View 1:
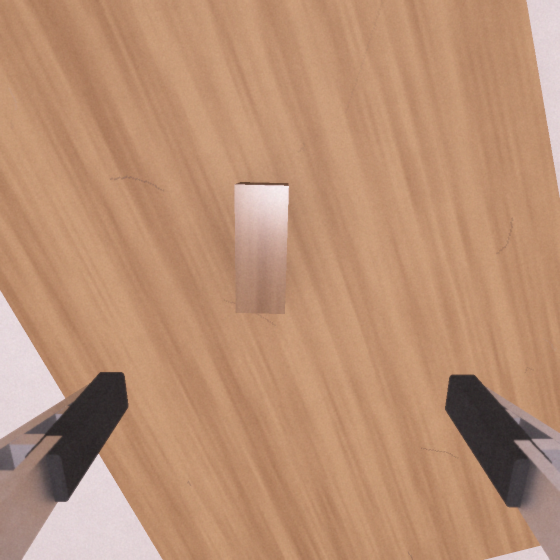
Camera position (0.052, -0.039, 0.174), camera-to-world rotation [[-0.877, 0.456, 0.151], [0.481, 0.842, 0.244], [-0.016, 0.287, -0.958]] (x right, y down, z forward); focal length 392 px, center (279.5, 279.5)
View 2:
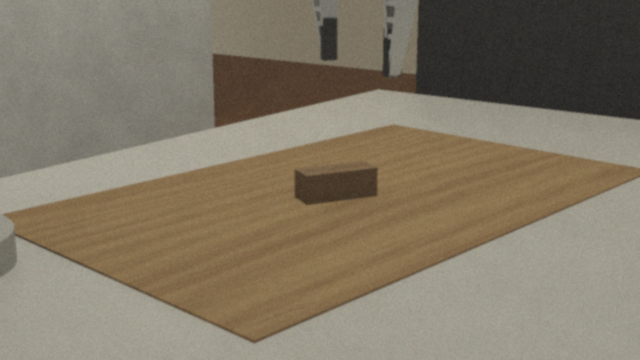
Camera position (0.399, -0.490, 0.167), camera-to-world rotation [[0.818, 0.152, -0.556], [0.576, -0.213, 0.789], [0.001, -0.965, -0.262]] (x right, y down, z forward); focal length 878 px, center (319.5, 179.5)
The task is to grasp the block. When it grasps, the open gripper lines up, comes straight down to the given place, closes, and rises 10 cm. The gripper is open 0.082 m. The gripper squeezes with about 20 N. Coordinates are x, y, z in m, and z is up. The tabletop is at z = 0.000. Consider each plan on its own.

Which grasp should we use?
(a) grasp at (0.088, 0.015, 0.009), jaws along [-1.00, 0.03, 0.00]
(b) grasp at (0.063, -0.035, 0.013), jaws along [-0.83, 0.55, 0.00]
(b)

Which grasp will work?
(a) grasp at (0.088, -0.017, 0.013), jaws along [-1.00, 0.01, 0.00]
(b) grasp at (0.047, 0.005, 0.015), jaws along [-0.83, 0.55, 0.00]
(a)

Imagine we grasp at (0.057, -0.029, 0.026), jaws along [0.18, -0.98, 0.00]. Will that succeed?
No.

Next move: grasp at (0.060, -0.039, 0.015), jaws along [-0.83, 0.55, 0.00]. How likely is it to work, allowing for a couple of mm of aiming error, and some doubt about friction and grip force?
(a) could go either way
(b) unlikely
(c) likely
a

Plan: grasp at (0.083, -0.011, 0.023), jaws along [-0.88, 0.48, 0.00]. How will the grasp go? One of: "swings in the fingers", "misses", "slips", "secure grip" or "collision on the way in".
misses

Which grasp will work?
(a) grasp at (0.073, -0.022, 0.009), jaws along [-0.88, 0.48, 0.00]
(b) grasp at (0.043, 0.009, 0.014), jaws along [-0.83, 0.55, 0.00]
(a)

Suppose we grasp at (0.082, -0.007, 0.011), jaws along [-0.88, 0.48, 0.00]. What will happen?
It's held firmly, and lifts cleanly.

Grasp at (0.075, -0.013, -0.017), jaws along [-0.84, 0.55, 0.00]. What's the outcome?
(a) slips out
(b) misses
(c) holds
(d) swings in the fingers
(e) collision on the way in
e
